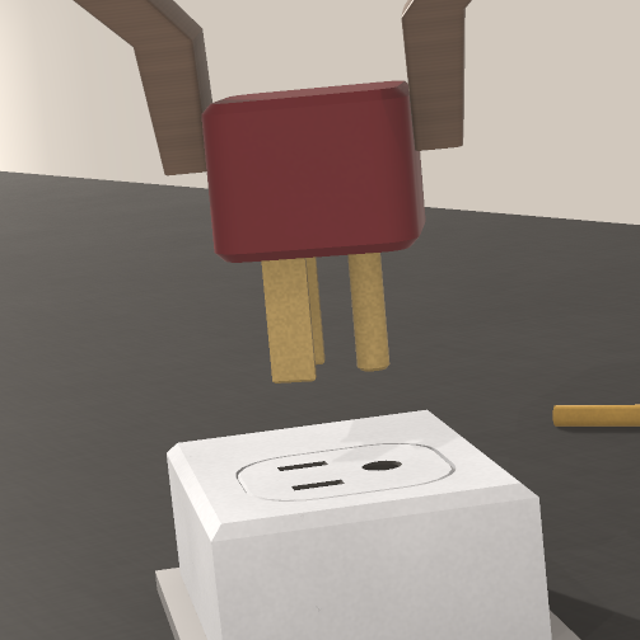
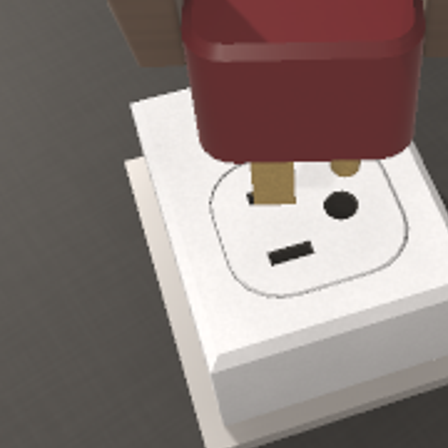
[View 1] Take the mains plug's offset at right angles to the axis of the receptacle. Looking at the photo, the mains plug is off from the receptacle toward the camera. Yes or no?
Yes

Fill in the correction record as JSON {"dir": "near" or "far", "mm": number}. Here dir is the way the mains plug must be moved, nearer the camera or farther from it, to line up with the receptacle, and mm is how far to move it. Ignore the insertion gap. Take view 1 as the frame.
{"dir": "far", "mm": 1.8}

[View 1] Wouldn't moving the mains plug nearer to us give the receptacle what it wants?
No
